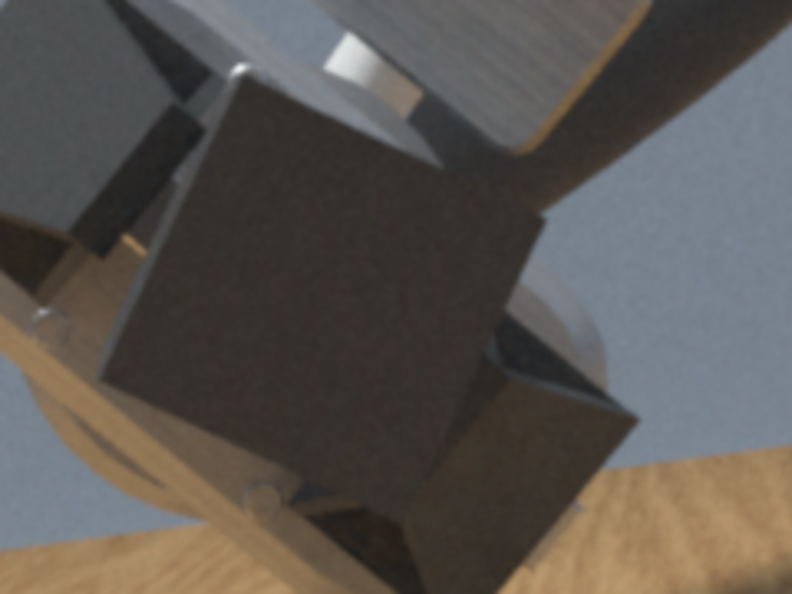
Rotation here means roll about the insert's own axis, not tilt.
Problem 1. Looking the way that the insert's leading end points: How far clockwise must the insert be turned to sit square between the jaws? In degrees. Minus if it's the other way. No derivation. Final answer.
-14

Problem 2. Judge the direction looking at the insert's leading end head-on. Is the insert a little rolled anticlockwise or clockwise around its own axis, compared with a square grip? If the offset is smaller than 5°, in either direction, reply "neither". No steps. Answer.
Anticlockwise

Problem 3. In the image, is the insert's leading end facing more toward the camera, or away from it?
Toward
